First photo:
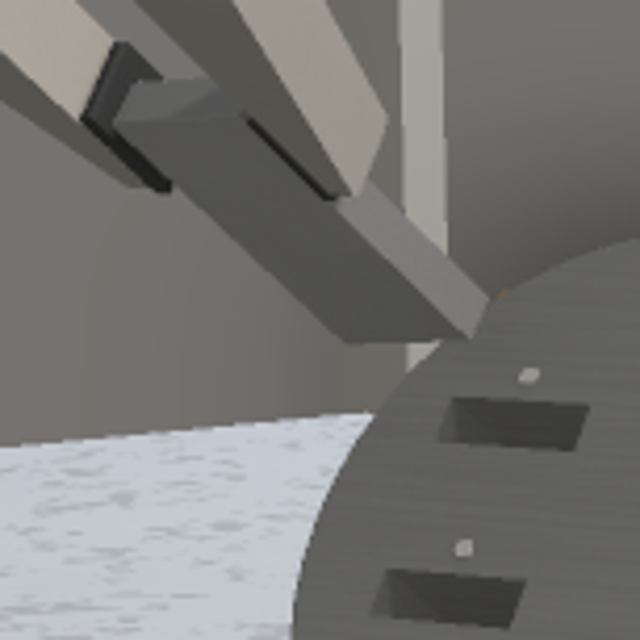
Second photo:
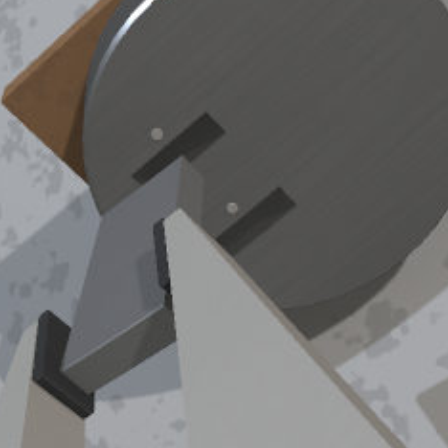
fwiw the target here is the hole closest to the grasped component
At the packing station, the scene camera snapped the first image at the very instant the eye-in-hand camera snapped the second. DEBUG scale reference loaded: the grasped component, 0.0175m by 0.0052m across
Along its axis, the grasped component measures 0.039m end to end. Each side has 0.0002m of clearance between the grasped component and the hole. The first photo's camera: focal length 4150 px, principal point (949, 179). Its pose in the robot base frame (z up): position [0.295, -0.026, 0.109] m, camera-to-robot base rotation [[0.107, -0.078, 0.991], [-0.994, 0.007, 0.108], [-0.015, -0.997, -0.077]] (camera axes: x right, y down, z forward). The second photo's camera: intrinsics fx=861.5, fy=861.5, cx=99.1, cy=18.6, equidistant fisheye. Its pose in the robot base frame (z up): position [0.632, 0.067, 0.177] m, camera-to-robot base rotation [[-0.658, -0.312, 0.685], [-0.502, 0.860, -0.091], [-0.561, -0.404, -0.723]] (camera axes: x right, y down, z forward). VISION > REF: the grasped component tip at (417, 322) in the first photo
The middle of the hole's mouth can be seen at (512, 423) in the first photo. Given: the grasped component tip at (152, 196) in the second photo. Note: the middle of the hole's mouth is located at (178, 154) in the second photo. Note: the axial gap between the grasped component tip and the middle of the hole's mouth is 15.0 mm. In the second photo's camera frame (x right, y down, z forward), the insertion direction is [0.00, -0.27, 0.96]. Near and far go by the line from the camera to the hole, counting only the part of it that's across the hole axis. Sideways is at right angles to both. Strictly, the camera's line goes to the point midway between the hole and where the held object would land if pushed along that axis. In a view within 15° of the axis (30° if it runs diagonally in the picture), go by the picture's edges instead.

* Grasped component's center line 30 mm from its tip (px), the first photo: (240, 152)
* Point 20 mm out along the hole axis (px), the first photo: (416, 327)
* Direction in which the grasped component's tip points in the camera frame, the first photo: [0.50, 0.58, 0.65]
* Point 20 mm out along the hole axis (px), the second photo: (188, 208)
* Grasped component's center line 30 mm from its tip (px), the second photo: (132, 308)
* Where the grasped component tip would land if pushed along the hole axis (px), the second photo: (147, 157)
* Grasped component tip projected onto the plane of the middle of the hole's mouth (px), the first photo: (489, 393)
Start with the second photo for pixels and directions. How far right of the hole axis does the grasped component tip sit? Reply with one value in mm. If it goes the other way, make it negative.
-5
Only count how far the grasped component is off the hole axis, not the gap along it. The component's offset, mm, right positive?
-5 mm
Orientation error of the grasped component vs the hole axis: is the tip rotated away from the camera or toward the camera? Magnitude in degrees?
Toward, 1 deg
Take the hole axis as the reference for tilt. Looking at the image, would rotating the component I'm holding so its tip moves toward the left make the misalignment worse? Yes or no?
No
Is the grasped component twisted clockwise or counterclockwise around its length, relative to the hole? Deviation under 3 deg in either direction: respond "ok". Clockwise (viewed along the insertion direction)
ok
